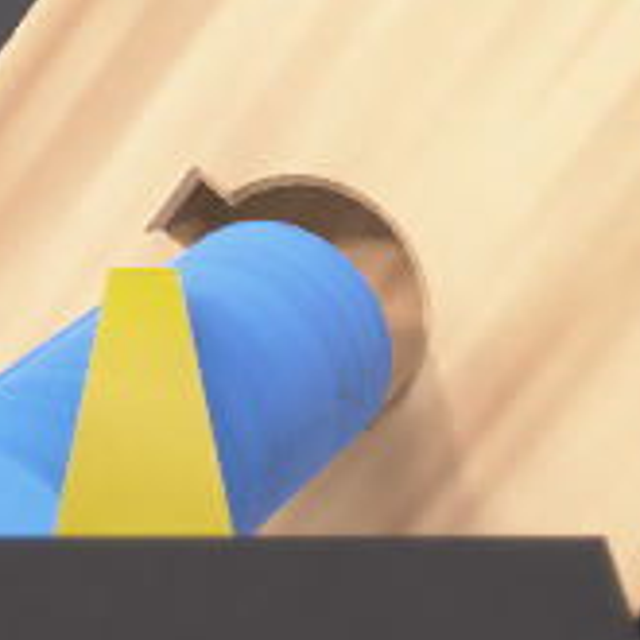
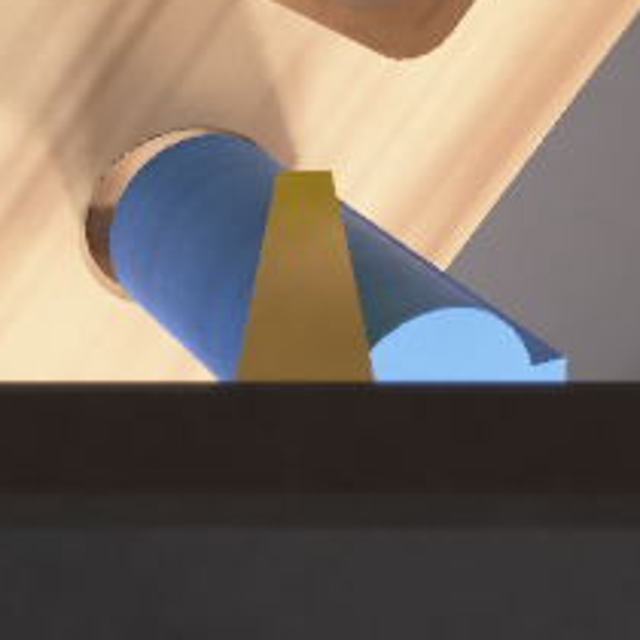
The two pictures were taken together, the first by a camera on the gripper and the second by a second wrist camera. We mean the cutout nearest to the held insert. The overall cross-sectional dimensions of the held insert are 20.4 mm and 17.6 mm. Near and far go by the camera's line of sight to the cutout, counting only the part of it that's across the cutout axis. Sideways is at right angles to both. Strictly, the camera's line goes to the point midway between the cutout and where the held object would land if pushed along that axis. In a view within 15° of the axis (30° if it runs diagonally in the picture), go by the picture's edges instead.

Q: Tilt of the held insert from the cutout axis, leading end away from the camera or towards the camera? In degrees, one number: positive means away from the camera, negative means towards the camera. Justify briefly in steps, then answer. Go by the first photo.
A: Leading end at (277, 339)
30 mm back along its center line: (69, 508)
If it were straight, that would be at (124, 420)
The difference has a component of 95.8 px away from the camera
At about 14.91 px/mm, that's 95.8 / 14.91 = 6.4 mm
Its tail end leans asin(6.4 / 30) = 12° that way, so its leading end points towards the camera
=> -12

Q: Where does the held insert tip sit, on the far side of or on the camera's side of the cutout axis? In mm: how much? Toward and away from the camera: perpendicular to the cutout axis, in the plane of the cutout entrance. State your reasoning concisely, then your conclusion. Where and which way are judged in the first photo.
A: The first photo: leading end at (277, 339), cutout at (299, 309)
The second photo: leading end at (199, 226), cutout at (182, 218)
Let g be the gap along the axis, d the offset away from the first photo's camera, and s the offset downward in the first photo
s ≈ 1.1 mm
In the first photo it looks 2.4 mm out along the axis: 0.34 g + 0.94 d - 0.01 s = 2.4
In the second photo it looks 1.5 mm out along the axis: 0.63 g - 0.1 d - 0.77 s = 1.5
Solving: g = 3.9 mm, d = 1.2 mm
=> far side, 1.2 mm

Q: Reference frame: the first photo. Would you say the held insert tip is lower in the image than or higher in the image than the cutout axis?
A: lower

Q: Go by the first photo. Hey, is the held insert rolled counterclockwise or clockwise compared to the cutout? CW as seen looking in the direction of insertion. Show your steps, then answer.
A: Across its leading end, its midline runs from (149, 313) to (410, 366)
Matched to the cutout, that would run from (168, 247) to (388, 433)
So it's rolled about 32° counterclockwise
=> counterclockwise

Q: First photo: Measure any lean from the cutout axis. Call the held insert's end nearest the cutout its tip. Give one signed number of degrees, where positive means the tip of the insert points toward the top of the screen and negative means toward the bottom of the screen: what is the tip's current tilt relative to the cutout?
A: 6
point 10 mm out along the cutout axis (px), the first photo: (256, 332)
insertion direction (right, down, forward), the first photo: [0.35, -0.05, 0.93]
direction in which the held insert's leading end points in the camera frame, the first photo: [0.47, -0.25, 0.85]
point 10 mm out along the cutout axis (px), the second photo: (217, 280)
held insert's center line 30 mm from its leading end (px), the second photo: (363, 360)
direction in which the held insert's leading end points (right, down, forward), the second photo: [-0.47, -0.25, 0.85]
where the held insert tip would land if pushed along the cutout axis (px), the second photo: (186, 203)
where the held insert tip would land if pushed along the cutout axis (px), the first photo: (293, 330)
